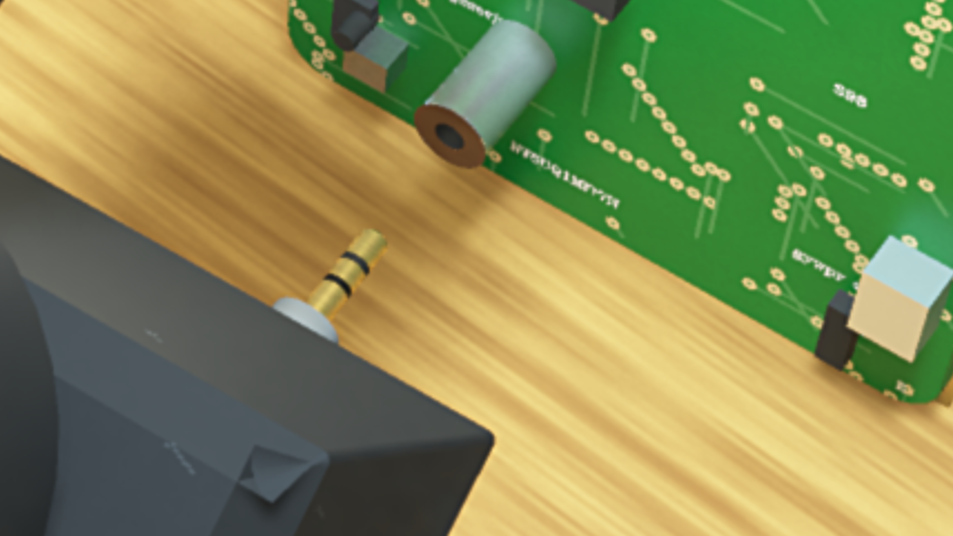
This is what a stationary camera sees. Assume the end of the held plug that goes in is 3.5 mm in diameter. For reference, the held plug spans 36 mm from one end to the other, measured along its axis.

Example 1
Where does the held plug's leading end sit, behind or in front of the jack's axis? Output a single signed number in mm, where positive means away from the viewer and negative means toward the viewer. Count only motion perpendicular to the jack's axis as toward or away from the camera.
3.2
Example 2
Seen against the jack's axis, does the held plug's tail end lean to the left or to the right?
right
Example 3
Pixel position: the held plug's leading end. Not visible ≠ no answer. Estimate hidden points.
x=377, y=236
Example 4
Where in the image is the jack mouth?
x=449, y=136
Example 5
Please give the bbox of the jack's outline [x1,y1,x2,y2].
[434, 122, 464, 149]
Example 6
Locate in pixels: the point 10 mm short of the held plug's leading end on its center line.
x=327, y=299
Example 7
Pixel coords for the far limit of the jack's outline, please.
x=443, y=143
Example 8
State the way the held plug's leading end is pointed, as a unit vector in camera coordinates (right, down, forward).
[0.60, -0.67, 0.44]
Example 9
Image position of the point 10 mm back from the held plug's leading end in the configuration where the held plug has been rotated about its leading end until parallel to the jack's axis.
x=325, y=297
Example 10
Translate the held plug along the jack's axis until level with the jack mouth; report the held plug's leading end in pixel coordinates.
x=447, y=154
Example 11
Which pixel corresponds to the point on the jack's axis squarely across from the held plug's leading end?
x=378, y=219
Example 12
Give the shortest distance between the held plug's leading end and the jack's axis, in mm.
3.4
